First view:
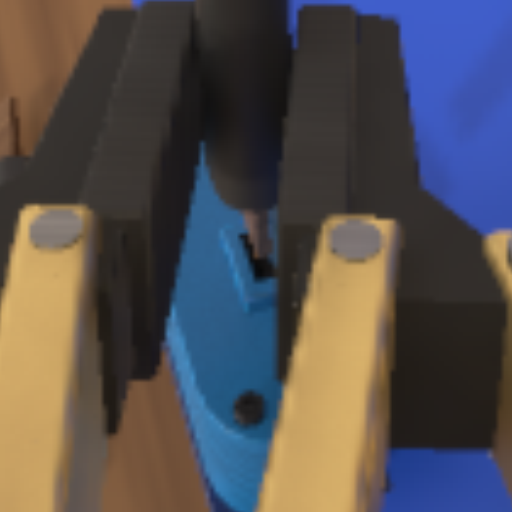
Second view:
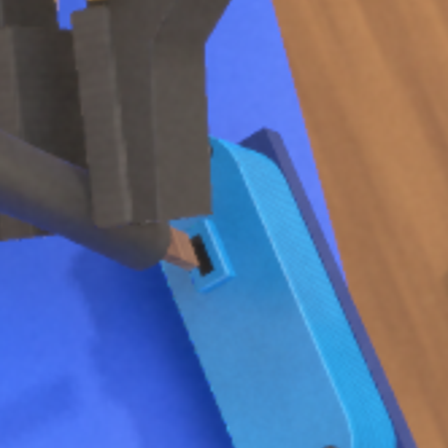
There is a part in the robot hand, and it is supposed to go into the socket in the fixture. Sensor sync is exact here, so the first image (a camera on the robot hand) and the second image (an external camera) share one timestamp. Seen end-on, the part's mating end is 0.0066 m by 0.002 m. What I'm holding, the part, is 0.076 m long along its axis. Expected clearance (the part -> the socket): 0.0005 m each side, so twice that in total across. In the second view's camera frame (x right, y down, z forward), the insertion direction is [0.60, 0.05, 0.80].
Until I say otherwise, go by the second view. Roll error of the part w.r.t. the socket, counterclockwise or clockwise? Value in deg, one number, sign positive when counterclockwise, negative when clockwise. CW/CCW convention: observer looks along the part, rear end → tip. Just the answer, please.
0

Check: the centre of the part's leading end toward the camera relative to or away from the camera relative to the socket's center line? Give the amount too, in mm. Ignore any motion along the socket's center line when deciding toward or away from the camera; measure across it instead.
Away, 0.1 mm

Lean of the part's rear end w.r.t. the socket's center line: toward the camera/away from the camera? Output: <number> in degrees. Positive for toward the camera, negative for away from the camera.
-2

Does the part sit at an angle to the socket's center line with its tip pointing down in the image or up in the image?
Down

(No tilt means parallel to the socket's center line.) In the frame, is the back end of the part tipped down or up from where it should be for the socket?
up

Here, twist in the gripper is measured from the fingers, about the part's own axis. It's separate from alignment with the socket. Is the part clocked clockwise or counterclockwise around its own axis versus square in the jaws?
Counterclockwise
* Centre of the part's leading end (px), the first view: (257, 235)
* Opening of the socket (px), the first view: (257, 255)
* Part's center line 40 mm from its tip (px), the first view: (244, 36)
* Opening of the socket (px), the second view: (200, 255)
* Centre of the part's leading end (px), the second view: (189, 252)
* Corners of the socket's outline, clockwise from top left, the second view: (186, 240), (199, 233), (215, 270), (201, 277)
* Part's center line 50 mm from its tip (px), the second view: (27, 183)
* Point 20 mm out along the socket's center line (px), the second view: (143, 241)
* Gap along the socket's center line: 4.1 mm
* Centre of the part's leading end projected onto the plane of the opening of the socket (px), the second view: (200, 255)
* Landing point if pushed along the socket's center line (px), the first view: (258, 255)
